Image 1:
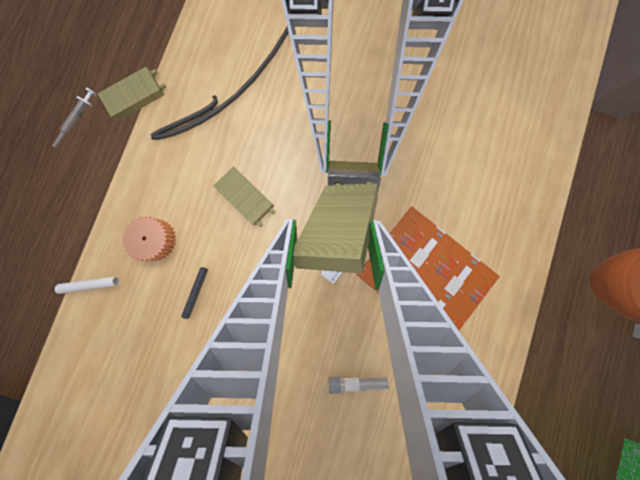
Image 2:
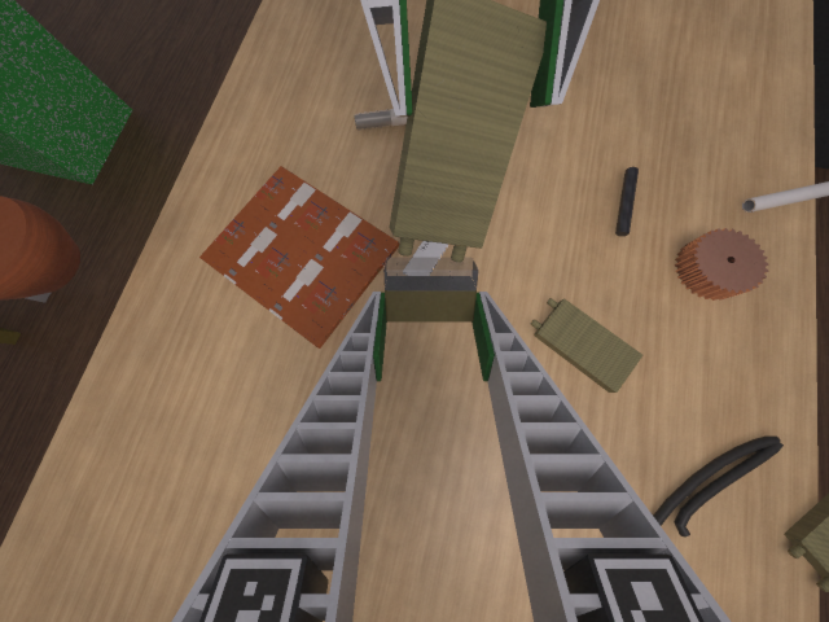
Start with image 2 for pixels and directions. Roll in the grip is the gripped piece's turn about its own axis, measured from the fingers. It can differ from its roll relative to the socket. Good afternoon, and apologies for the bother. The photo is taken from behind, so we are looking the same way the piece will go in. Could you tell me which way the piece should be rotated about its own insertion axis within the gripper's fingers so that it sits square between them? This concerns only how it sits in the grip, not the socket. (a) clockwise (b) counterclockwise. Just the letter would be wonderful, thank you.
a

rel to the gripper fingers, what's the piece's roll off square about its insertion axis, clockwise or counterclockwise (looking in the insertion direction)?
counterclockwise

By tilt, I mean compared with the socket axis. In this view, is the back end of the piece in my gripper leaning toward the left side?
No

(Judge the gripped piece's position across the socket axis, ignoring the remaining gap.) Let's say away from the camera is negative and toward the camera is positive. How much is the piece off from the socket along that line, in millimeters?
+3 mm

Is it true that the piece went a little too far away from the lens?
No

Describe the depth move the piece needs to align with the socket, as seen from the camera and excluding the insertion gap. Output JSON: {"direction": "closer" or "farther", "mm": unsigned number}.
{"direction": "farther", "mm": 3}

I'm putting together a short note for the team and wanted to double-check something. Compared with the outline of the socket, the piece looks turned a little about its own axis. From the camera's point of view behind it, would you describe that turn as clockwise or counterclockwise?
Counterclockwise

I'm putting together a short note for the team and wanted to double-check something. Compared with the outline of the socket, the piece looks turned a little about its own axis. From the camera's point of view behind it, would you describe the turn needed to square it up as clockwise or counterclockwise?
Clockwise

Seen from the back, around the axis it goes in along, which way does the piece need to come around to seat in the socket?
Clockwise
